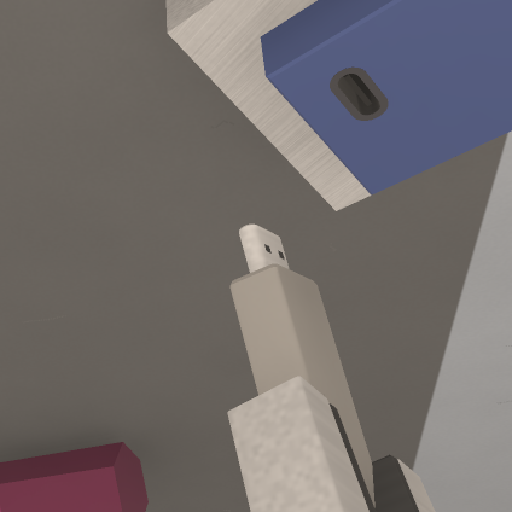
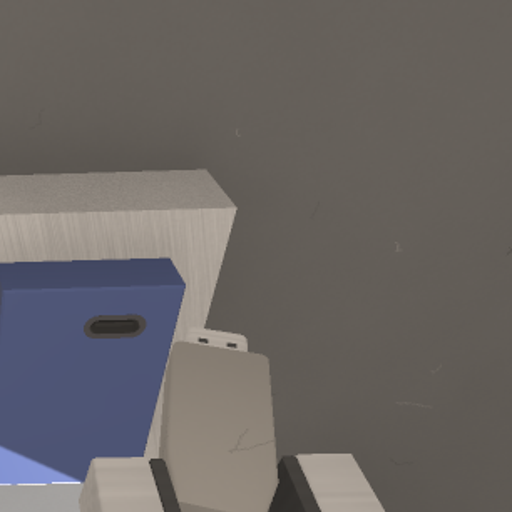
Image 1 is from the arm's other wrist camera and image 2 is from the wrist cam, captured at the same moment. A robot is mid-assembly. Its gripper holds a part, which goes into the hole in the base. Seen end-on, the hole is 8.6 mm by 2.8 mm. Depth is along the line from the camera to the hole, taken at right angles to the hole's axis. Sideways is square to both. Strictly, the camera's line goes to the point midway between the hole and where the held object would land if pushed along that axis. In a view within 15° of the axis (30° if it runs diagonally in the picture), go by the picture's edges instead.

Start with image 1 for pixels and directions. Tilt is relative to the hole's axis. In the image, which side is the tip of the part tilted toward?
Left
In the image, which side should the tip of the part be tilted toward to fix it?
Right
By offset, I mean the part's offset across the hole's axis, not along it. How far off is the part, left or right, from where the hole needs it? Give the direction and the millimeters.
15 mm left
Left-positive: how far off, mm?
15 mm
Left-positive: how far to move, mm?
-15 mm
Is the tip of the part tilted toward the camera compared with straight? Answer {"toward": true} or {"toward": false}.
{"toward": true}
